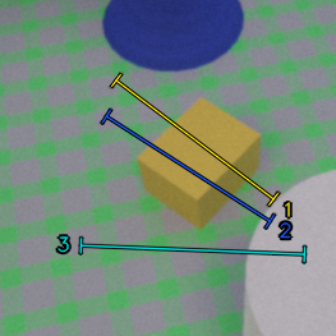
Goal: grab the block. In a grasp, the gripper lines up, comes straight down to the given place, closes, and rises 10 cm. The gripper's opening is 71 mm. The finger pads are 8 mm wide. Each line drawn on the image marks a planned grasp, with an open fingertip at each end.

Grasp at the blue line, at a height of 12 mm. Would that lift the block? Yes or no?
Yes
